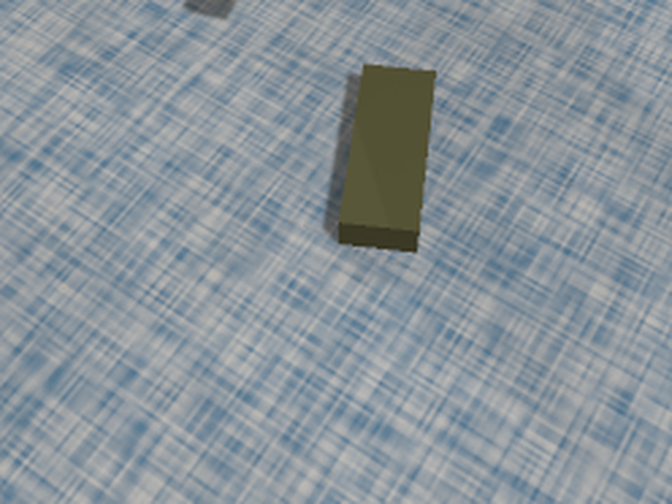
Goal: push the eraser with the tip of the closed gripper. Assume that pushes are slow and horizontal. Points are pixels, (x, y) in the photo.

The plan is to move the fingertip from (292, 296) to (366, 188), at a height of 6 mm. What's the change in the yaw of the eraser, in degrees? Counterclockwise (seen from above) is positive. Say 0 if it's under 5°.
0

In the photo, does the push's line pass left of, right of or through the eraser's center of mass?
Through it

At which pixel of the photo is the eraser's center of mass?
(389, 154)

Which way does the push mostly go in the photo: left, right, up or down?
up
